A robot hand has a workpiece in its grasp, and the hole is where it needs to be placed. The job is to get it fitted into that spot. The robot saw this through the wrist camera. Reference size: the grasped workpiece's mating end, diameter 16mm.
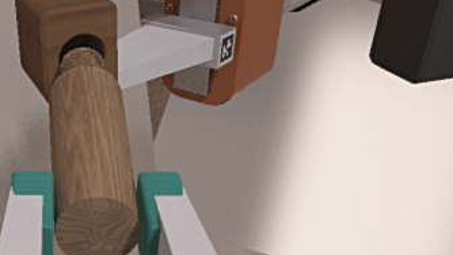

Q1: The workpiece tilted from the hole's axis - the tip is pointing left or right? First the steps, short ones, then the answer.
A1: Tip at [82, 68]
50 mm back along its center line: [89, 143]
If it were straight, that would be at [143, 132]
The difference has a component of 51.1 px left
At about 3.4 px/mm, that's 51.1 / 3.4 = 15.0 mm
Its tail end leans asin(15.0 / 50) = 17° that way, so its tip points right
Answer: right

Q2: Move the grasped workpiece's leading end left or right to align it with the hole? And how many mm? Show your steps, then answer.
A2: Tip at [82, 68], hole at [82, 58]
Gap along the axis ≈ 5.6 mm
Pushed straight in, it lands at [77, 62]
Its miss has a component of 5.3 px left
Scale that way ≈ 2.72 px/mm
Offset = 5.3 / 2.72 = 1.9 mm
Answer: right, 1.9 mm

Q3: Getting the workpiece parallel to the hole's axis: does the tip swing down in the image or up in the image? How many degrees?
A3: down, 3°

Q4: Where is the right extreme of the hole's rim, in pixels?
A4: [105, 56]

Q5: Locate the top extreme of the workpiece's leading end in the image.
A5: [83, 48]

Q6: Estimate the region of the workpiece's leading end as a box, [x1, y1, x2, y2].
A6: [61, 48, 103, 87]

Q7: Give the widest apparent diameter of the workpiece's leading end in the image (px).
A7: 42 px

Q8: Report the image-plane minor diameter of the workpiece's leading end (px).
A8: 39 px

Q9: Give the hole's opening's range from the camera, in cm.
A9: 22.3 cm

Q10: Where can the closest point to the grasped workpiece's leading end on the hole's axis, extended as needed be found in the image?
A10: [88, 64]
